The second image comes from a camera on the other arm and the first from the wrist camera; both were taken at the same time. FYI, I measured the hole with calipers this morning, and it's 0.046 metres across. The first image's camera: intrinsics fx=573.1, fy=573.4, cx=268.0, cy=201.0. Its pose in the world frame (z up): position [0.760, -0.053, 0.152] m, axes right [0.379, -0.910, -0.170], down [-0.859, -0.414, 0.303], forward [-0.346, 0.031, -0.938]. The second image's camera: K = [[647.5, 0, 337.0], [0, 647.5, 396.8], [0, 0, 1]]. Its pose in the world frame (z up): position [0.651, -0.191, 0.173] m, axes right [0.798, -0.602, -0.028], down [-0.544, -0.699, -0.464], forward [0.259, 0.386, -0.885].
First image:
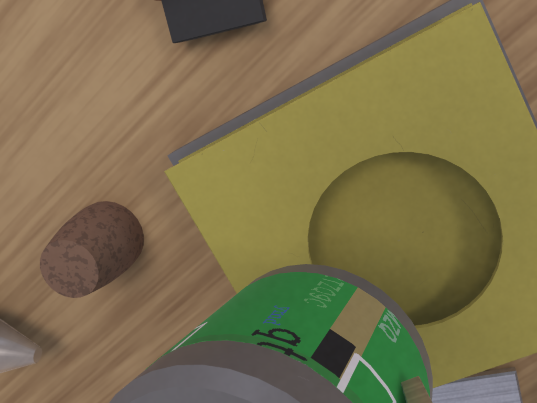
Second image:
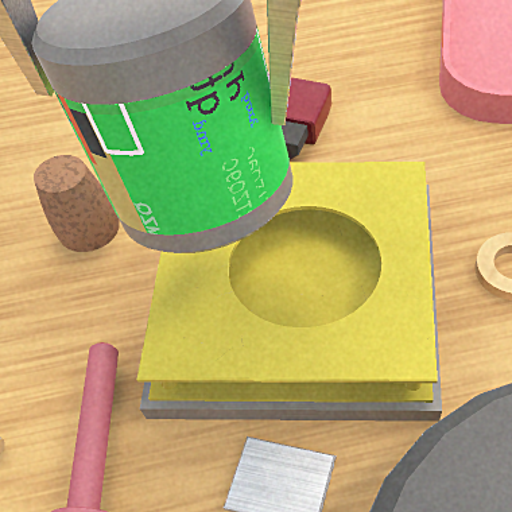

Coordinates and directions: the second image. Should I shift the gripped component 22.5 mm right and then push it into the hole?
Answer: Not yet. Swing the gripped component's back end 5° right and 12° towards the camera, pivoting on its leading end. Then make that move, and slide it straight in.
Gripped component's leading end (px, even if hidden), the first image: [321, 365]
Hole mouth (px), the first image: [402, 244]
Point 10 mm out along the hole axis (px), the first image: [404, 261]
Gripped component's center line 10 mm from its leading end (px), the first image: [306, 390]
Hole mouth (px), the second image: [304, 263]
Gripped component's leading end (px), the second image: [209, 201]
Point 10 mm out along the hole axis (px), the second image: [302, 240]
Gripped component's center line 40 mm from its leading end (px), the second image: [149, 37]
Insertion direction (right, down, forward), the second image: [0.03, 0.46, 0.89]
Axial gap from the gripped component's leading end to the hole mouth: 31.0 mm
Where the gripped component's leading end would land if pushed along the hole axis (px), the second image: [230, 277]
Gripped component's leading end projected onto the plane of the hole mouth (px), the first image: [331, 296]
